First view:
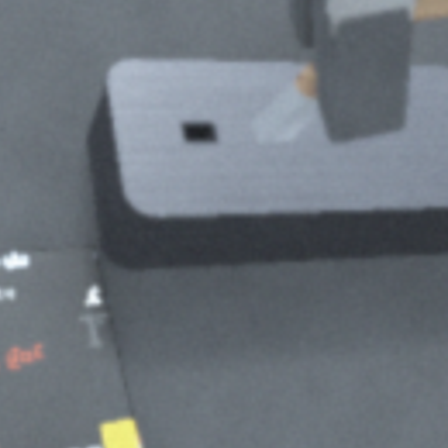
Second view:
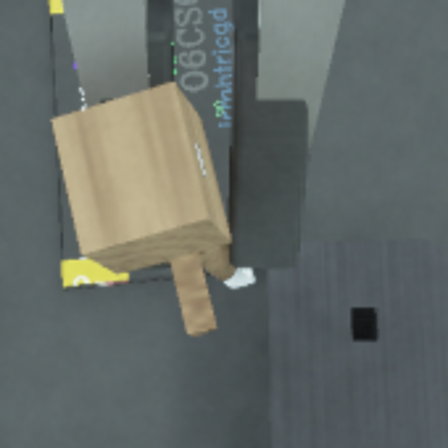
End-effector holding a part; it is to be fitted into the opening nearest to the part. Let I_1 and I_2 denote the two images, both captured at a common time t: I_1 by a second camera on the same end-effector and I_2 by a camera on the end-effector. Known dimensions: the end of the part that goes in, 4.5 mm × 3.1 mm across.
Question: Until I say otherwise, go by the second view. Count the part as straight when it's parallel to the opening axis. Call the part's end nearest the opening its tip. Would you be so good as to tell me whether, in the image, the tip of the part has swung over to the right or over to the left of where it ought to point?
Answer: It has swung 7° over to the right.
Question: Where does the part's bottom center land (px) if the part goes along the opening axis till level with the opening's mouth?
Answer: (248, 320)
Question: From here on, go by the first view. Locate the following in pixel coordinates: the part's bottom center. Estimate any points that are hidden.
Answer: (270, 132)
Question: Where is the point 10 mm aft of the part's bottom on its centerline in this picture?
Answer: (306, 97)
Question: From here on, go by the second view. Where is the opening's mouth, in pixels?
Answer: (364, 323)
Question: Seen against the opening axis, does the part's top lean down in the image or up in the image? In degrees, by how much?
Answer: 7° down
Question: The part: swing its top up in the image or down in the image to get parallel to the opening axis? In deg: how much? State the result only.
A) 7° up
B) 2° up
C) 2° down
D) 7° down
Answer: A
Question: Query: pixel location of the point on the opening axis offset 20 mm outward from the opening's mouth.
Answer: (371, 287)
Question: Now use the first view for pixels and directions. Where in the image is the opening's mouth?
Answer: (199, 131)
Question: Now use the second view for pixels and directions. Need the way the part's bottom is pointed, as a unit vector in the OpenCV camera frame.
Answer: [0.20, 0.18, 0.96]
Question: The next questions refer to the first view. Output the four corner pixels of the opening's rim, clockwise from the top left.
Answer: (181, 121), (213, 121), (217, 141), (185, 141)
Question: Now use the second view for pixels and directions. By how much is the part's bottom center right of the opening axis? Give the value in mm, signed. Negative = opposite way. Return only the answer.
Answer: -18
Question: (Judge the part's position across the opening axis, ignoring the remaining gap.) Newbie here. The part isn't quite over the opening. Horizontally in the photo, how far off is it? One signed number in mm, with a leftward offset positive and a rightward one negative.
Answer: +18 mm
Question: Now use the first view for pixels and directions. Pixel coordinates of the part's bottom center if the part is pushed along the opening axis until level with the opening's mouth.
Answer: (213, 233)
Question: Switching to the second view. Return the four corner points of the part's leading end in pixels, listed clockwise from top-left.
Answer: (224, 256), (246, 249), (255, 282), (232, 288)
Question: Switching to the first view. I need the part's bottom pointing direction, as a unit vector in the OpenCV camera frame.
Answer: [-0.49, 0.47, 0.74]
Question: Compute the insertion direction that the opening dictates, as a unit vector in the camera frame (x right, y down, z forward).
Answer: [-0.35, 0.58, 0.73]
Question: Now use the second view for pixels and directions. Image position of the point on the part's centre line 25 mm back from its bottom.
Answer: (200, 234)
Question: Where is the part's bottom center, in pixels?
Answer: (239, 269)
